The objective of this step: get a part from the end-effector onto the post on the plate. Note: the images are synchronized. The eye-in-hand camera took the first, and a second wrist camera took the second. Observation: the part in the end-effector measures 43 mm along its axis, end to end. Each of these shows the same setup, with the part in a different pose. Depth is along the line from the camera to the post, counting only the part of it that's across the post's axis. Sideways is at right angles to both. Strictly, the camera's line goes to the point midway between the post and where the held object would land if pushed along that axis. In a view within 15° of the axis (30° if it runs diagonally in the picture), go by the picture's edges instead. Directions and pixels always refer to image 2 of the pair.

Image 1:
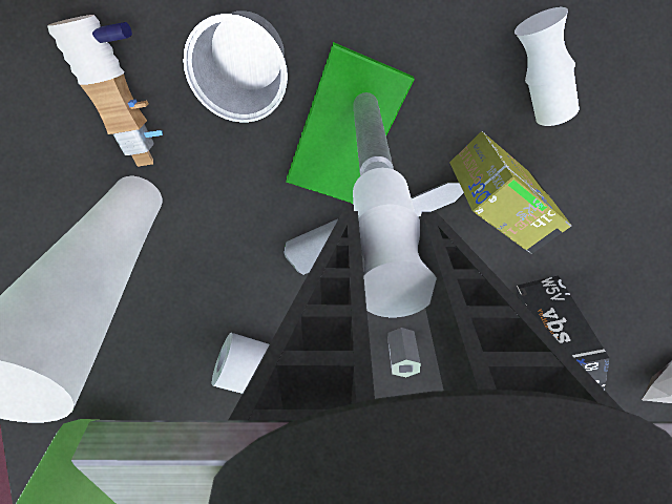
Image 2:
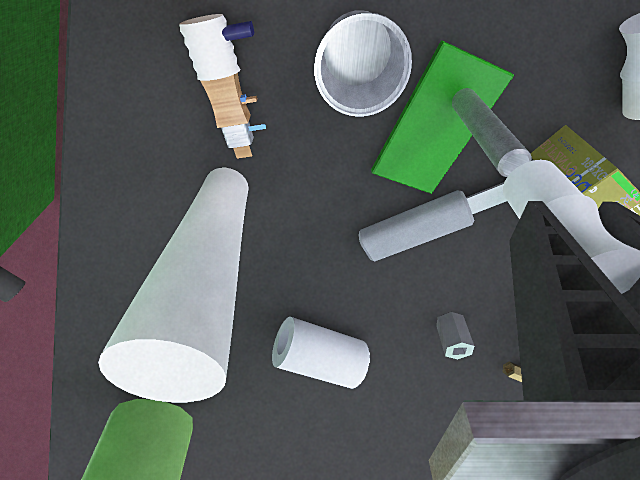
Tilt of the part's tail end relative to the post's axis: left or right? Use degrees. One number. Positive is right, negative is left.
0
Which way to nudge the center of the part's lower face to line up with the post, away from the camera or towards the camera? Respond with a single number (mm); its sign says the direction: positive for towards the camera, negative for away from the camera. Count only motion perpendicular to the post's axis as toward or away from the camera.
0.0
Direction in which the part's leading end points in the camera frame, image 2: [-0.01, -0.66, 0.75]

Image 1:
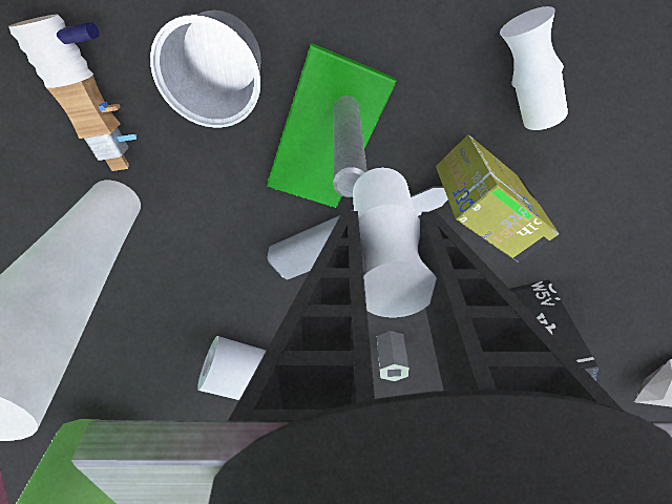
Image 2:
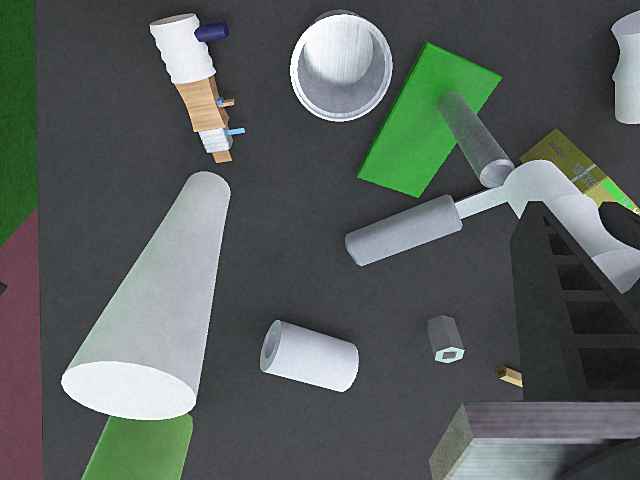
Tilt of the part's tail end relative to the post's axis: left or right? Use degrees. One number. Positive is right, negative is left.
1
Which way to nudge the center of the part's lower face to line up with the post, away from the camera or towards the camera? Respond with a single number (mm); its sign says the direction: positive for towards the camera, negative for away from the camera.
6.4
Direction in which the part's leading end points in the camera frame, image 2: [-0.01, -0.66, 0.75]

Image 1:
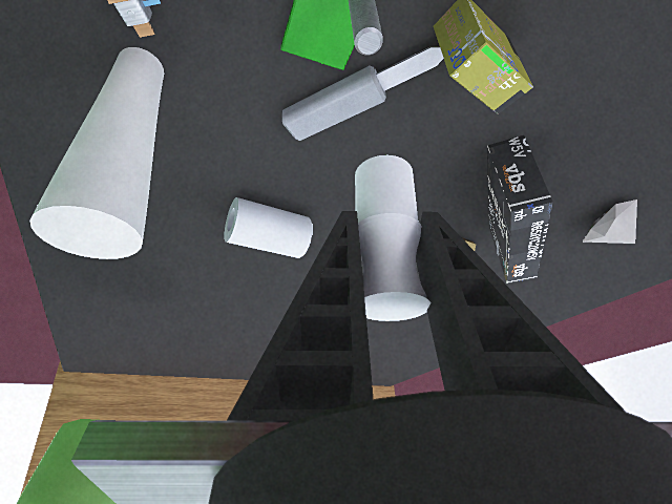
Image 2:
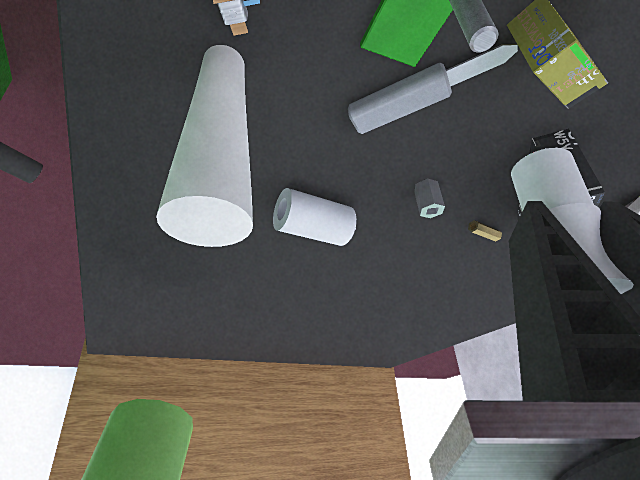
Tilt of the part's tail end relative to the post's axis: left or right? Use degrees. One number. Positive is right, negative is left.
-4
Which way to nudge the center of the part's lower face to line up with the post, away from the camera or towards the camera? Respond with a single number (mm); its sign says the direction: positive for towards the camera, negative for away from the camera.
-3.3
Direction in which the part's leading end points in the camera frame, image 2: [0.01, -0.87, 0.50]
